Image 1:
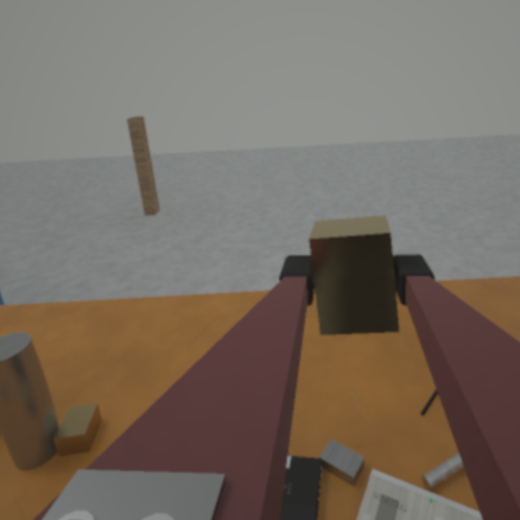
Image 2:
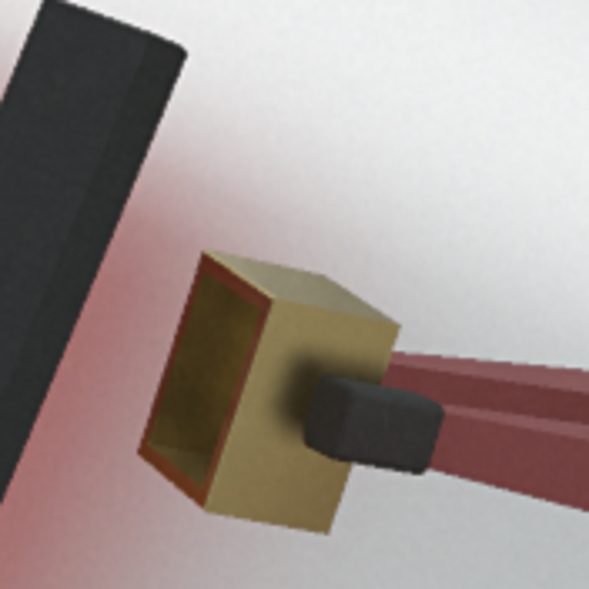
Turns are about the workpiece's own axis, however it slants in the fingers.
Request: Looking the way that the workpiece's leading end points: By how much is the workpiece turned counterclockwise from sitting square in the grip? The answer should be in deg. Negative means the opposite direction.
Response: 5
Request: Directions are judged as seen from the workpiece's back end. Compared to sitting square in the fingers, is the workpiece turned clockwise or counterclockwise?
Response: Counterclockwise
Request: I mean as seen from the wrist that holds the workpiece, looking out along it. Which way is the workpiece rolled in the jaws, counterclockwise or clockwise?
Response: Counterclockwise
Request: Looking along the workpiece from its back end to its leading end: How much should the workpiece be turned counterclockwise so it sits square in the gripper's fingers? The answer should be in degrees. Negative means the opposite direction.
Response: -5
